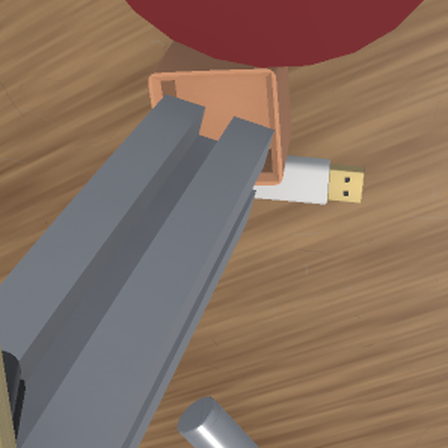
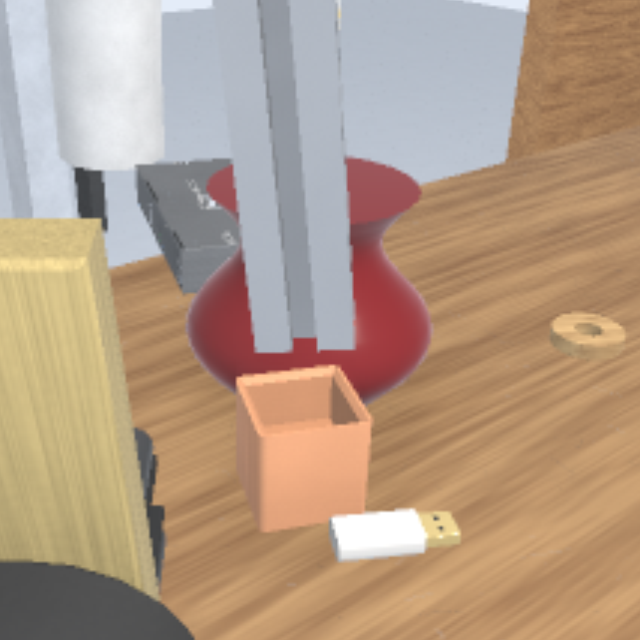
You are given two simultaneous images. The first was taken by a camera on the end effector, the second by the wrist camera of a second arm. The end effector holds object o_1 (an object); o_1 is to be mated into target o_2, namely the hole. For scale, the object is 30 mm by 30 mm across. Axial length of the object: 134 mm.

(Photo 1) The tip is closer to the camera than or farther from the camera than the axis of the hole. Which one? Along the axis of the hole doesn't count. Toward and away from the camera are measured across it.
Closer
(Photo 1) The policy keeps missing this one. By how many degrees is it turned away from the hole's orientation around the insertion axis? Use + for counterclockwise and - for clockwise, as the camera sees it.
-19°
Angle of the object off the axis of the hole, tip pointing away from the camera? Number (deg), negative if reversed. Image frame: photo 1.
-2
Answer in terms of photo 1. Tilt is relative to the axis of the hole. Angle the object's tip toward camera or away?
away
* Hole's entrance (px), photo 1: [216, 129]
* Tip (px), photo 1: [207, 160]
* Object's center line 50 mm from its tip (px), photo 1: [146, 254]
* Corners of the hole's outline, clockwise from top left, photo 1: [159, 83], [265, 79], [272, 175], [171, 177]
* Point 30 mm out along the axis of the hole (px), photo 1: [199, 173]
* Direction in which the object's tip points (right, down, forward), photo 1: [0.33, -0.60, 0.73]
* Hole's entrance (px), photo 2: [301, 398]
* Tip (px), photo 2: [306, 327]
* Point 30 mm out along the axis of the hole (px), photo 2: [304, 318]
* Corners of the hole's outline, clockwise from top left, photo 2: [245, 380], [332, 370], [361, 418], [267, 431]
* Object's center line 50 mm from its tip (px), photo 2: [293, 176]
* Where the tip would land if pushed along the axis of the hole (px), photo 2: [304, 395]
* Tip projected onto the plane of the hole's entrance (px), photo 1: [221, 123]
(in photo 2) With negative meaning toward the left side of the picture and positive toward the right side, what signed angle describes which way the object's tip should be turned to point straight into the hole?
-6°
